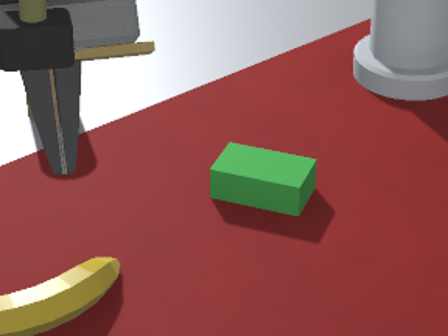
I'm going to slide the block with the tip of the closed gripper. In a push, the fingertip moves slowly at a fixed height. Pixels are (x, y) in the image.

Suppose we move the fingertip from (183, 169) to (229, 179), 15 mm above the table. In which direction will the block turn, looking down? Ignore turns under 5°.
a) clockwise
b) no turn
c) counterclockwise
c
